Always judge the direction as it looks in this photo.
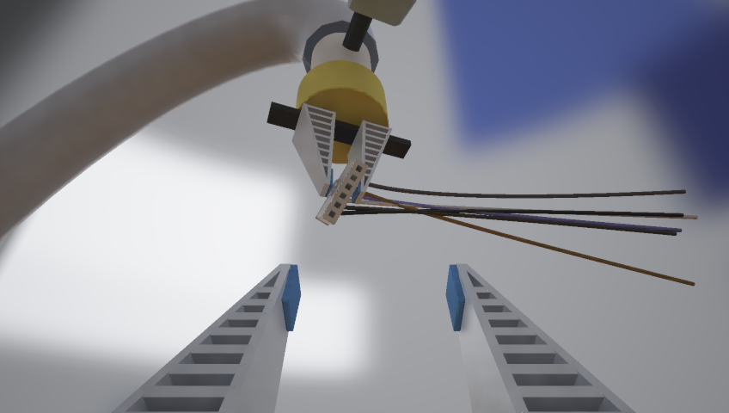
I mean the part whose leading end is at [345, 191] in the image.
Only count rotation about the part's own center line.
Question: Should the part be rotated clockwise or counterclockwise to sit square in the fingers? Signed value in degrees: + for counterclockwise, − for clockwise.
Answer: 19.8
